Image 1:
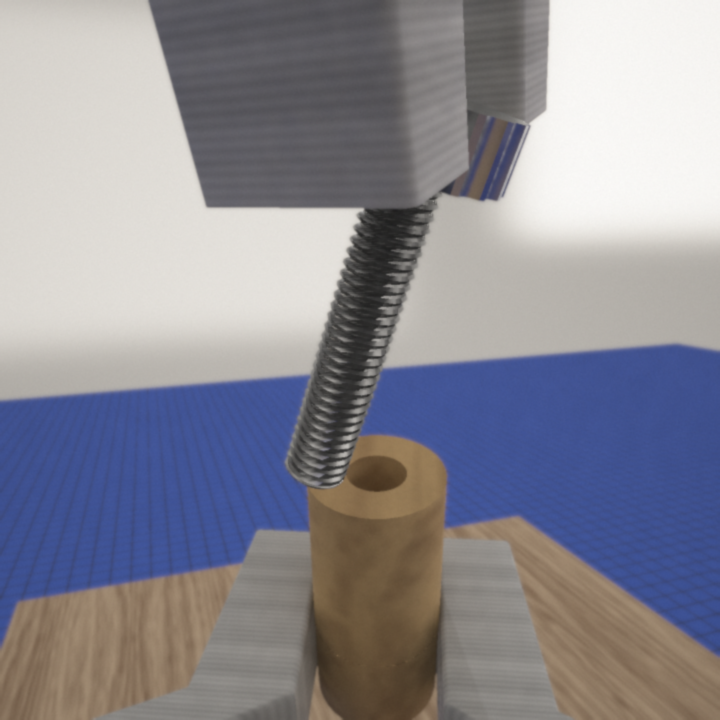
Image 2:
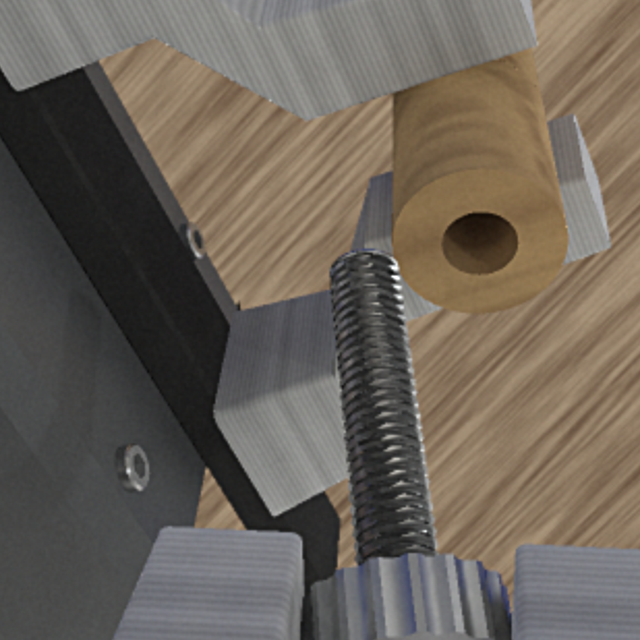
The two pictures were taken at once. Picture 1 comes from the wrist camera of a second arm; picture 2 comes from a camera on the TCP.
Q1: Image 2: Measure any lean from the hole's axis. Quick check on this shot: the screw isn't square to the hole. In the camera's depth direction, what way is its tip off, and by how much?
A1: Toward the camera, 16°
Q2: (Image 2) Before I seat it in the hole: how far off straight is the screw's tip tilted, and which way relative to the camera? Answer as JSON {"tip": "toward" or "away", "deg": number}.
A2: {"tip": "toward", "deg": 16}
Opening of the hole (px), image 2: (480, 243)
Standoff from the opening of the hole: 6.3 mm
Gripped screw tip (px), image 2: (363, 269)
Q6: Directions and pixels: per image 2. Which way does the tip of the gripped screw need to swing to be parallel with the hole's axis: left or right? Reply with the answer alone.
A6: Right
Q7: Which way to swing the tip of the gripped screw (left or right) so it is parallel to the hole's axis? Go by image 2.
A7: Right
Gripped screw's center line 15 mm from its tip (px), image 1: (358, 331)
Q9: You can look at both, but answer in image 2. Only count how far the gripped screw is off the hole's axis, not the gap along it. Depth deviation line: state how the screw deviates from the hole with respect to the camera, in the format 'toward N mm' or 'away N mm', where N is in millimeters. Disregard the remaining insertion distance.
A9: toward 2.2 mm
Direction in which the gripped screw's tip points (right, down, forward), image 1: [-0.28, 0.85, 0.44]
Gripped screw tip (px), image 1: (314, 470)
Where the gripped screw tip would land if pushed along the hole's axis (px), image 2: (365, 226)
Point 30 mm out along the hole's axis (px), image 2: (503, 495)
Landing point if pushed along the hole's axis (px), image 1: (317, 523)
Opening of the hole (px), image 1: (376, 472)
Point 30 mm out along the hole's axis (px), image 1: (376, 198)
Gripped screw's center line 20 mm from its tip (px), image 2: (388, 484)
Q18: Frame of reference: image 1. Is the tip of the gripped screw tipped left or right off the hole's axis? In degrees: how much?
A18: 17° left
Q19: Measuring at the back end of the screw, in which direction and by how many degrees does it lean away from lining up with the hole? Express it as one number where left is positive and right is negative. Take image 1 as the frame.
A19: -17°
